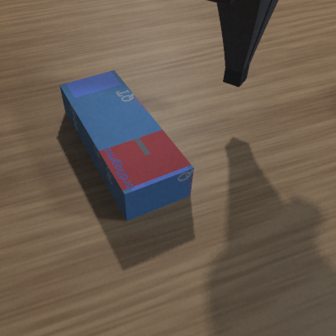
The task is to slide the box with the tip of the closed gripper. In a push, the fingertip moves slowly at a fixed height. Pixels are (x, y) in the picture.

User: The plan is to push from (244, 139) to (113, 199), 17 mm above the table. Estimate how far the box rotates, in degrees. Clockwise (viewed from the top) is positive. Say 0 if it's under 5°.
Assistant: 38
